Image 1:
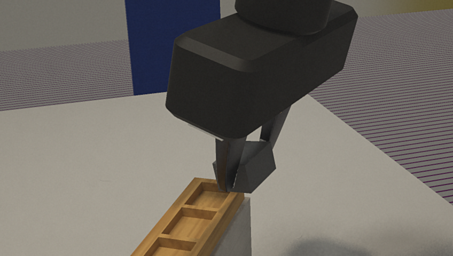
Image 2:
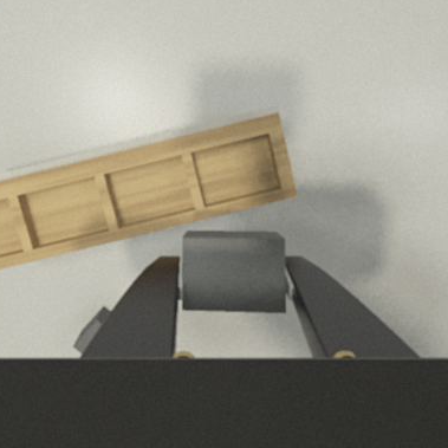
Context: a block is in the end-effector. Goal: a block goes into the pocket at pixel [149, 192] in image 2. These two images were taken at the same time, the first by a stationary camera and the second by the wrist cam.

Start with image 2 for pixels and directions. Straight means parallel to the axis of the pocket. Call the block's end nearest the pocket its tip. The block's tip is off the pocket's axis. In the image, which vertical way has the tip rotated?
Down
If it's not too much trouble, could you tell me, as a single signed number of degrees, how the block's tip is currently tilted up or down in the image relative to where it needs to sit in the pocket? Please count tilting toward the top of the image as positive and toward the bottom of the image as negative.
-9°
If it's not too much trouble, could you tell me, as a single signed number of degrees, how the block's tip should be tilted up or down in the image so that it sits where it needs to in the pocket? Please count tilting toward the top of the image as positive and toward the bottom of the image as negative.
+9°
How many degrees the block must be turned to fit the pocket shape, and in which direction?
14° counterclockwise
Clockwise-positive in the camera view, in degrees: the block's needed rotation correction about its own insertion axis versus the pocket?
-14°
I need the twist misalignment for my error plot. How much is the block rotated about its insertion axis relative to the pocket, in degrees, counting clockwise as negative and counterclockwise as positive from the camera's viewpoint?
-14°
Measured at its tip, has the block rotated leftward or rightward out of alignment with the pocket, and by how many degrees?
Rightward, 5°
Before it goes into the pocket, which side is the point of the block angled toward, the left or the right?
It's angled toward the right.
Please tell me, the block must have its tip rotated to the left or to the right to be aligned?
To the left.
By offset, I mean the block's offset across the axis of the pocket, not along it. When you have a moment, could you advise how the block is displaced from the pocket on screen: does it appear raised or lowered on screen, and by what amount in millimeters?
Lowered, 26 mm
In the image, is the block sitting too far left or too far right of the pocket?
Right
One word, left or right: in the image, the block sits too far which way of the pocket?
right
